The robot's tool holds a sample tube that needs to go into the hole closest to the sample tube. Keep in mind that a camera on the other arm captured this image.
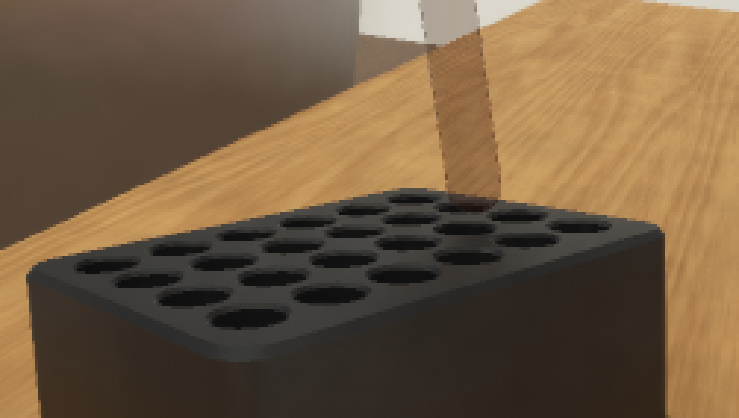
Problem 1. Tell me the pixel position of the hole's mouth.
x=464, y=228
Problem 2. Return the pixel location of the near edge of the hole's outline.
x=464, y=235
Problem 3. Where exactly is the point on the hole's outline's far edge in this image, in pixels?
x=464, y=222
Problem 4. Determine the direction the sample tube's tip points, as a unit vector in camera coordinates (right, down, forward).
[0.16, 0.98, 0.14]
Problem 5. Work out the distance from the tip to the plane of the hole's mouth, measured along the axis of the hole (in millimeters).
3.4 mm
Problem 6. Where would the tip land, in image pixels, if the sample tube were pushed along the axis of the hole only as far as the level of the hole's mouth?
x=477, y=224
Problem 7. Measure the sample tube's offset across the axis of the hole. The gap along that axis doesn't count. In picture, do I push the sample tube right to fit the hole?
No
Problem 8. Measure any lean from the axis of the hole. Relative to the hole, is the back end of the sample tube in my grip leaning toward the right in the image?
No
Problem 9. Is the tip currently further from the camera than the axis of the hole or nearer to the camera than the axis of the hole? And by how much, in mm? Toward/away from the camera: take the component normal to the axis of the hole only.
Hard to tell from this view: probably between 3.0 mm nearer and 13.0 mm further. A closer look or another angle would help.
